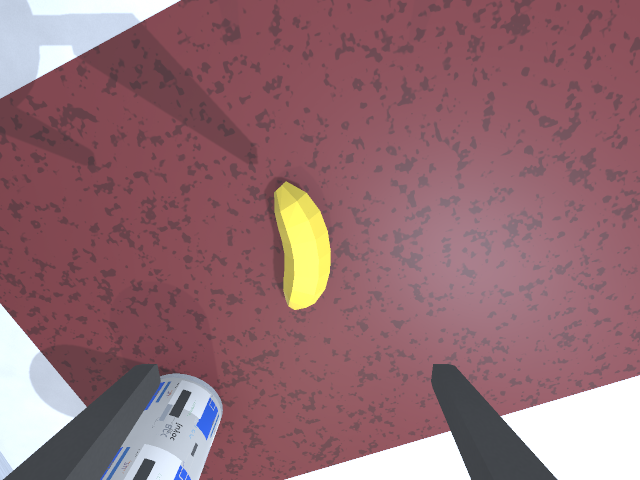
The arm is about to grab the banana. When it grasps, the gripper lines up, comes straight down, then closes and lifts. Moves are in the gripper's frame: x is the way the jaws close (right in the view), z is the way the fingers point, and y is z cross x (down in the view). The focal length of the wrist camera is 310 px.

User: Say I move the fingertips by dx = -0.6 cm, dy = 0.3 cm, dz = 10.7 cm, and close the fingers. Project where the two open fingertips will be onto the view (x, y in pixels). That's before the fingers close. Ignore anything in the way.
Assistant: (232, 261) and (369, 260)

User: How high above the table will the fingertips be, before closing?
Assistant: 3.1 cm

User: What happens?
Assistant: The fingers miss it, and close on air.
